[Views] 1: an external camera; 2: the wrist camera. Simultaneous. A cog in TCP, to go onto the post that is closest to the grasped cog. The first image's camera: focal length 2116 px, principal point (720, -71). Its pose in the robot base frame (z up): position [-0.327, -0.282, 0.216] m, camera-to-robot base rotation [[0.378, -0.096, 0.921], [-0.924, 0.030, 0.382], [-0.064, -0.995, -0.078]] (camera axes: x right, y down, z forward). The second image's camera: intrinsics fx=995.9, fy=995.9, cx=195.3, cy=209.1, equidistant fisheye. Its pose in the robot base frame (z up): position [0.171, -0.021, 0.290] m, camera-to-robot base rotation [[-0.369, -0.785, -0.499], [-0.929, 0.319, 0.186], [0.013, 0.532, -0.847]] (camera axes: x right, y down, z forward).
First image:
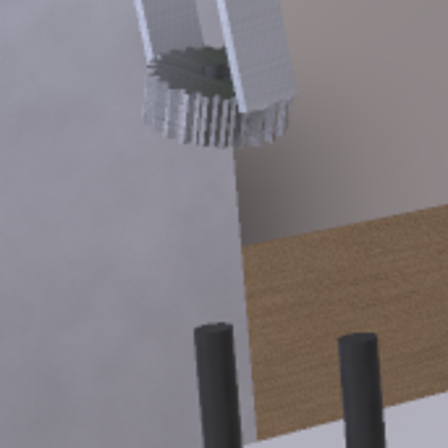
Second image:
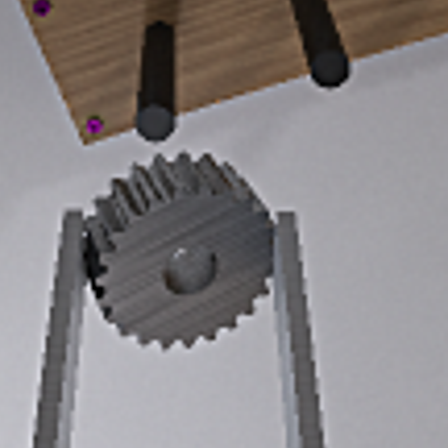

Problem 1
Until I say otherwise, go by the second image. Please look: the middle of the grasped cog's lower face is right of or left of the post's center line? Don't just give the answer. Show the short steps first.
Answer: Leading end at (169, 234), post at (155, 124)
Gap along the axis ≈ 49.3 mm
Pushed straight on, it lands at (172, 111)
Its miss has a component of 16.3 px right
Scale that way ≈ 4.48 px/mm
Offset = 16.3 / 4.48 = 3.6 mm
So: right
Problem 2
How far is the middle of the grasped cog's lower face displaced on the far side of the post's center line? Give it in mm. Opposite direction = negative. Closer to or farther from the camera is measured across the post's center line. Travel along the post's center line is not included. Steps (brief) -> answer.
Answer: The second image: leading end at (169, 234), post at (155, 124)
The first image: leading end at (216, 120), post at (213, 327)
Let g be the gap along the axis, d the offset away from the second image's camera, and s the offset to the right in the second image
s ≈ 3.6 mm
In the second image it looks 19.6 mm out along the axis: 0.46 g + 0.89 d - 0.02 s = 19.6
In the first image it looks 47.5 mm out along the axis: 0.97 g - 0.12 d - 0.21 s = 47.5
Solving: g = 49.3 mm, d = -3.4 mm
So: -3.4
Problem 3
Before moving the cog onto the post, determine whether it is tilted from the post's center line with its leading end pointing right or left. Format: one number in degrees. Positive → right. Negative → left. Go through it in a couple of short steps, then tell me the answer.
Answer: Leading end at (169, 234)
10 mm back along its center line: (186, 264)
If it were straight, that would be at (169, 266)
The difference has a component of 17.3 px right
At about 5.82 px/mm, that's 17.3 / 5.82 = 3.0 mm
Its back end leans asin(3.0 / 10) = 17° that way, so its leading end points left
So: -17
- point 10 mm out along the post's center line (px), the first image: (209, 286)
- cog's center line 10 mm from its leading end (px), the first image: (220, 80)
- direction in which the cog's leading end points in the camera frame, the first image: [-0.16, 0.95, 0.28]
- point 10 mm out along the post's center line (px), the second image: (154, 145)
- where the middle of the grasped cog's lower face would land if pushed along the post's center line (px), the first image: (233, 327)
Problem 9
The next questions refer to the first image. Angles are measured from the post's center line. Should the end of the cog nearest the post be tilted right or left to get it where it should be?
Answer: right
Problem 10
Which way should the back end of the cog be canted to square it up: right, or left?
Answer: It should be canted left.
